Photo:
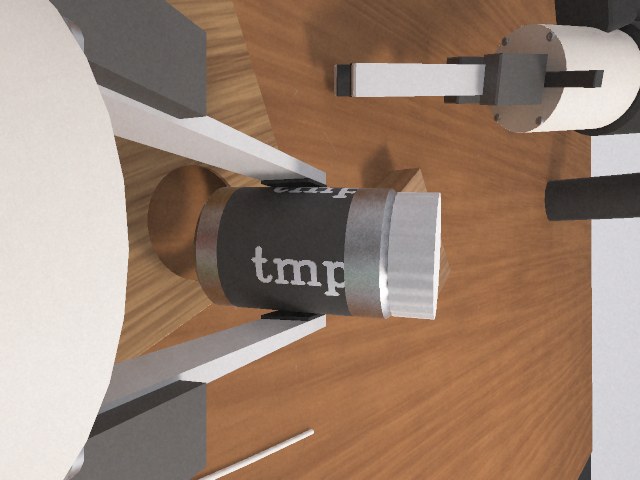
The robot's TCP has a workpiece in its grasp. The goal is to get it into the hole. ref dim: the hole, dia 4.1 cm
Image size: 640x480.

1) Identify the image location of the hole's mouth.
(199, 222)
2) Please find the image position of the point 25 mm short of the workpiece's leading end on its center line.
(292, 249)
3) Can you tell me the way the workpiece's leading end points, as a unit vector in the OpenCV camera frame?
[-0.96, -0.04, 0.27]
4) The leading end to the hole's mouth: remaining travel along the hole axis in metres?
0.0147 m
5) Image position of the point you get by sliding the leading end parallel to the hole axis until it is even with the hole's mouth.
(194, 246)
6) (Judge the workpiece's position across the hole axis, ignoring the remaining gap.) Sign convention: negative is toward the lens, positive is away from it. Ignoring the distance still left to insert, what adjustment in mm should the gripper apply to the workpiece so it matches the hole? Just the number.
2.7
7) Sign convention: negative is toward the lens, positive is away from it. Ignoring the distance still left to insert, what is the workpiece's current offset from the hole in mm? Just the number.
-2.7
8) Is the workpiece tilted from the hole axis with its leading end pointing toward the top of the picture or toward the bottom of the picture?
Up
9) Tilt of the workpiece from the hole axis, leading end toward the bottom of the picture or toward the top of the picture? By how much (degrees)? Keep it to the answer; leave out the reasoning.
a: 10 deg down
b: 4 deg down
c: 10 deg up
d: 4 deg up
d
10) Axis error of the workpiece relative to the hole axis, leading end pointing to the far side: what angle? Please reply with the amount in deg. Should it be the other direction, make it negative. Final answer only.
-22
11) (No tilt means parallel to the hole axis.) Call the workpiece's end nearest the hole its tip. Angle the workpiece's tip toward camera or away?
away
